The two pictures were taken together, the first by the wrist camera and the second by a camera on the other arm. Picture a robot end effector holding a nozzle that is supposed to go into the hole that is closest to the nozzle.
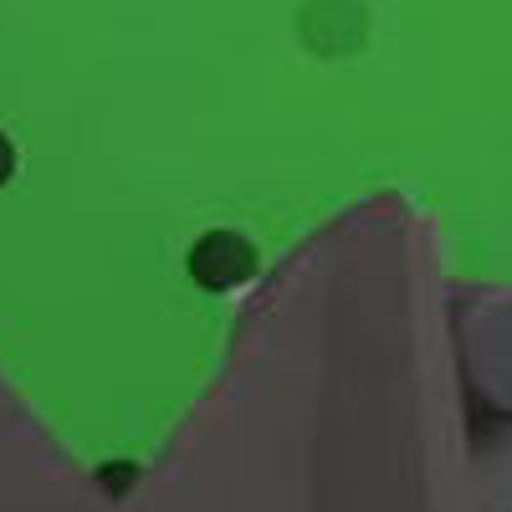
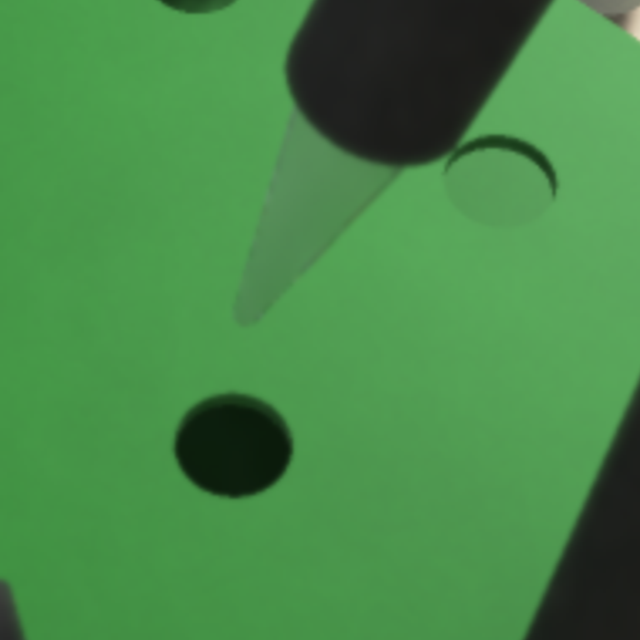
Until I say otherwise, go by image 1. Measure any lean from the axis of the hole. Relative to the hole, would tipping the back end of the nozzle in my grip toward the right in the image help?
No
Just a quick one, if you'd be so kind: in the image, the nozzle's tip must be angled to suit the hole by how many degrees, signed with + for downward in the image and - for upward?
-9°
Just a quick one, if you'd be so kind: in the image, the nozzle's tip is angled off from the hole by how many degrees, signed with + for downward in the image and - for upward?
+9°
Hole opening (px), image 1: (223, 263)
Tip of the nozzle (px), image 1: (232, 297)
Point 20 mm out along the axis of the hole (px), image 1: (235, 305)
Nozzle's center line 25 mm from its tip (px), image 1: (316, 314)
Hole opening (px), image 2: (233, 444)
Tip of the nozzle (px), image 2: (243, 316)
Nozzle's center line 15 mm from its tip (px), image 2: (334, 162)
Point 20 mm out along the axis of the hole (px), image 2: (247, 288)
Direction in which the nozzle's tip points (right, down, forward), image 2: [-0.25, 0.47, 0.85]
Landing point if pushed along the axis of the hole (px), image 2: (232, 443)
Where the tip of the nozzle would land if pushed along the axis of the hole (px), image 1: (222, 263)
